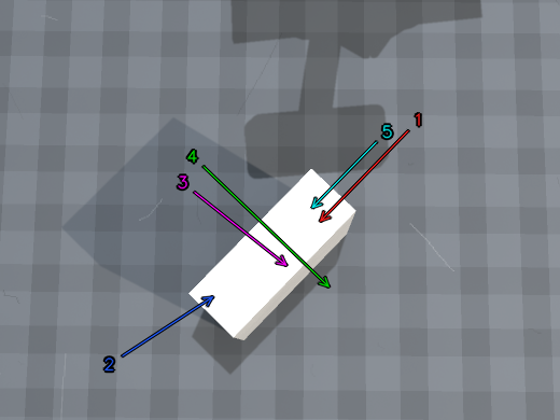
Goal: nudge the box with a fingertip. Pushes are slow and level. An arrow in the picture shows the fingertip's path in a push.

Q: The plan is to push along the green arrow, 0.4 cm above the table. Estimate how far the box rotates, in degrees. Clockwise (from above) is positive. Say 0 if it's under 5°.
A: 53
